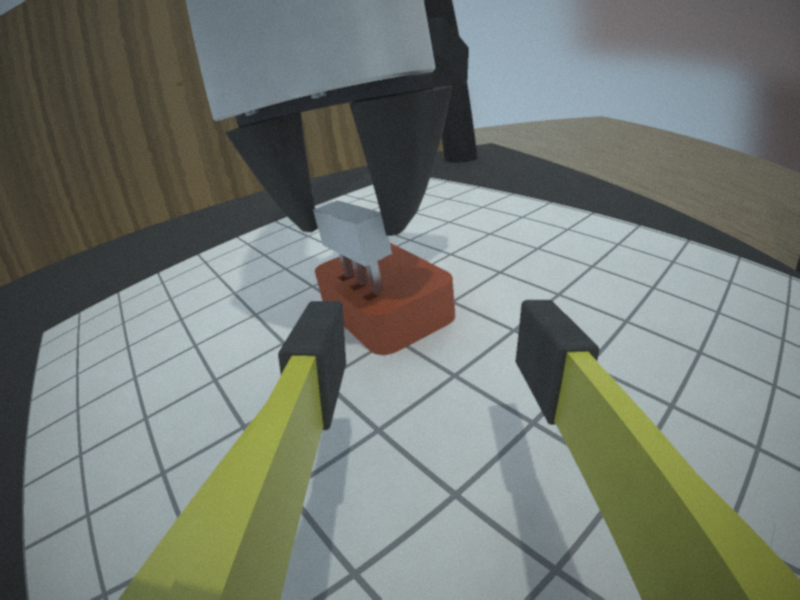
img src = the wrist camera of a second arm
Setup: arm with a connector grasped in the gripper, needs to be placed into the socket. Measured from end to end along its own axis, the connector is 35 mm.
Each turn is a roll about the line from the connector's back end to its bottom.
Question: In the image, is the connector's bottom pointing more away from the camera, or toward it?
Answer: away

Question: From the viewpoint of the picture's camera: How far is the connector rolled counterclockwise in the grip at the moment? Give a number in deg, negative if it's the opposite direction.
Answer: -24
